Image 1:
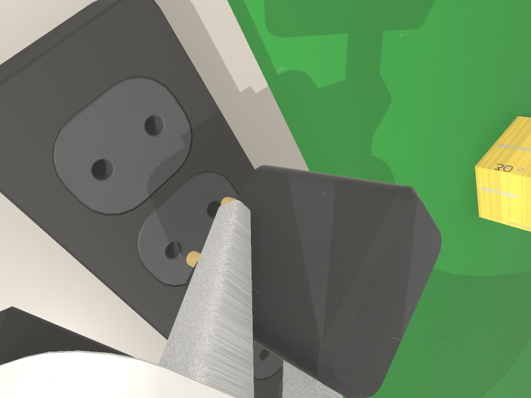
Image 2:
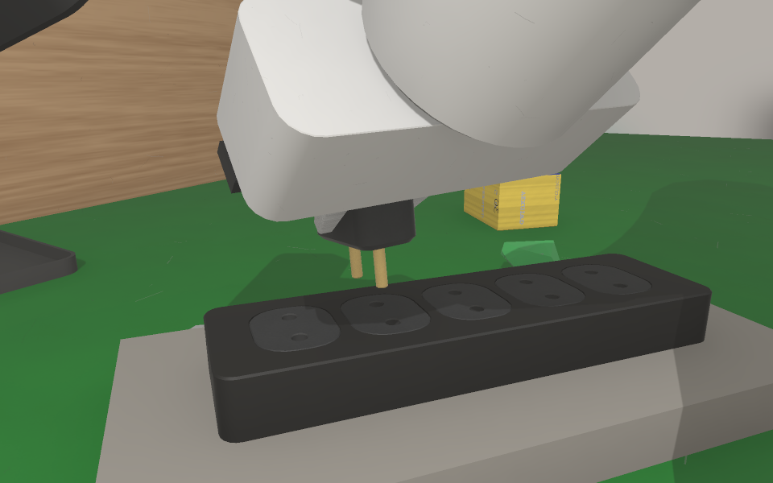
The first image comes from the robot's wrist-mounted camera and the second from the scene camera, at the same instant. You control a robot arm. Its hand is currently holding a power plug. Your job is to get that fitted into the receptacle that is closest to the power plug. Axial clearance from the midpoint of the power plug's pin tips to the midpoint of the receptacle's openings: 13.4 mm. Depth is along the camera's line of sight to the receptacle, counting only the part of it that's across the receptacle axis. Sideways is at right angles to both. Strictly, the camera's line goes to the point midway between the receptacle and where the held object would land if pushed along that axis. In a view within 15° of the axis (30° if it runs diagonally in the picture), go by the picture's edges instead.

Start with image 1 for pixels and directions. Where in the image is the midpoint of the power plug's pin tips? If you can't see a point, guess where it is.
(209,230)
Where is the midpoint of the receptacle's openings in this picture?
(195,229)
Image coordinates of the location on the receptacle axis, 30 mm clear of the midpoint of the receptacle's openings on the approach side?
(251,262)
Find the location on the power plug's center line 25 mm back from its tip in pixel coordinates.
(266,250)
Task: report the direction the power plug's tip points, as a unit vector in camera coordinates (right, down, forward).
[-0.68, -0.16, 0.72]
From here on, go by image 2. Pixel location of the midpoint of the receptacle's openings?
(384,312)
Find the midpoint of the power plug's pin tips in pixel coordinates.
(369,281)
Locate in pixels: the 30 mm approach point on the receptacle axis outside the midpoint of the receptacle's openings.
(383,238)
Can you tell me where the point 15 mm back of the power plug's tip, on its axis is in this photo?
(365,243)
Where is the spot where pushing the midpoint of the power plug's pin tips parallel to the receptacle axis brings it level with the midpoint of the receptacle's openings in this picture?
(369,314)
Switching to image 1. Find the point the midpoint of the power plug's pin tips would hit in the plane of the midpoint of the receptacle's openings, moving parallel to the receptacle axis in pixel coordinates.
(186,217)
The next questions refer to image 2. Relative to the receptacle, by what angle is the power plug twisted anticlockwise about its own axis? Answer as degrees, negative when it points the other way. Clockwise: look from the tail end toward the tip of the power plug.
11
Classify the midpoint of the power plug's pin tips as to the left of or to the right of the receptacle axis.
left
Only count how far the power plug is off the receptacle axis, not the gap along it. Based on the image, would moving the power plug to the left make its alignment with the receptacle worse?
Yes
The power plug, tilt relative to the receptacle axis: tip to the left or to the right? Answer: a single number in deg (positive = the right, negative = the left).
5
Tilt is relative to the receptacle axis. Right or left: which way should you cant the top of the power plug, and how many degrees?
Right, 5 degrees
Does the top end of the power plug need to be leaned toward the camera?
Yes
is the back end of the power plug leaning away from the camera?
yes
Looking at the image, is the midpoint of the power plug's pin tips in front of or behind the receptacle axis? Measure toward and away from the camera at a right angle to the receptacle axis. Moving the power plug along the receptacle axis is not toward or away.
in front
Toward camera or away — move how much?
1.8 mm away from the camera.
